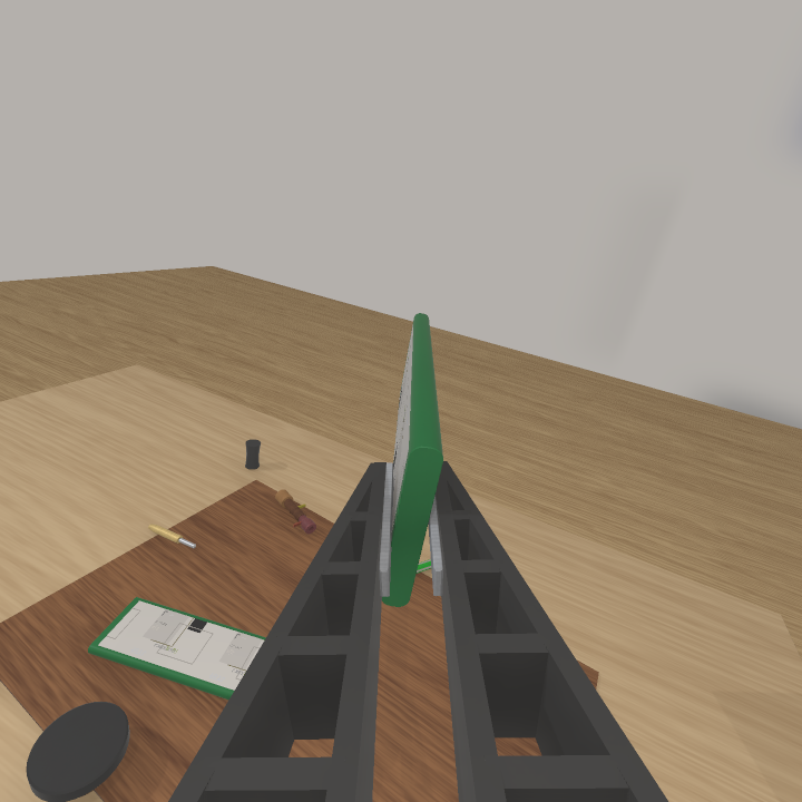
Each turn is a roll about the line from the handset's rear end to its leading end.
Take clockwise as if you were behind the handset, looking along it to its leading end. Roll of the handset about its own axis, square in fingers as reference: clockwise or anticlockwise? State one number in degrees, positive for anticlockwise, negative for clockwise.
-11
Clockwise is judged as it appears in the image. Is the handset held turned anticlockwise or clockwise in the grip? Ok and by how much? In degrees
11° clockwise
